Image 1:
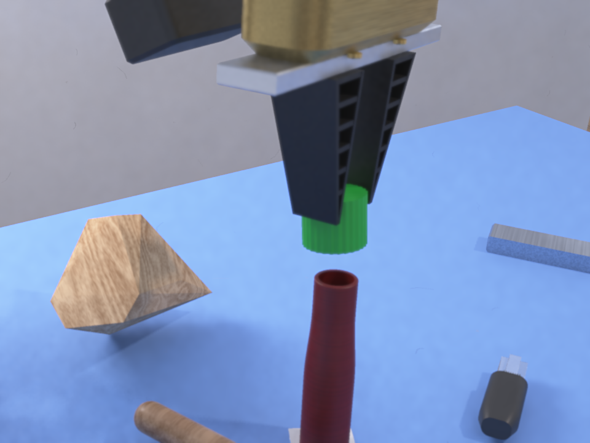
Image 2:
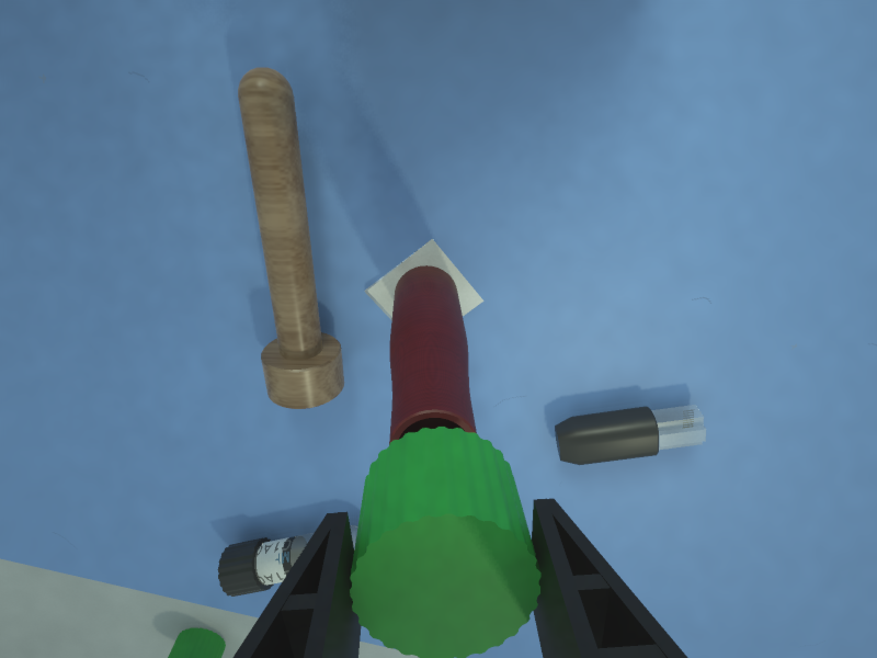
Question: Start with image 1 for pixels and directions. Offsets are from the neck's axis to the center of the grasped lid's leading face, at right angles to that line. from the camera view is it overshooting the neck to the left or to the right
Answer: to the left

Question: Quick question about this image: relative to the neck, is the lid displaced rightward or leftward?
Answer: It's displaced leftward.

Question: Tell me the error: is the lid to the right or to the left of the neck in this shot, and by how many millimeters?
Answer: To the left, 1.5 millimeters

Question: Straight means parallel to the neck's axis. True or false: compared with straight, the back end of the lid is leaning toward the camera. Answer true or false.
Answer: false

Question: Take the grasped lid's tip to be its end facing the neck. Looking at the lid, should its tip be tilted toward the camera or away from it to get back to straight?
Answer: away

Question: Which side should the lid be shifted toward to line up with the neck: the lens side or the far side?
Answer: the lens side

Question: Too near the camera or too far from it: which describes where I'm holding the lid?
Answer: Too far from it.

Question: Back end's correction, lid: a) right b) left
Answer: a

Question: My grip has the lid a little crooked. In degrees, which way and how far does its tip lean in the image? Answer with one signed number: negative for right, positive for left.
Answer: -5°

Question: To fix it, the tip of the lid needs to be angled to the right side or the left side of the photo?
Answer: It needs to be angled to the left side.
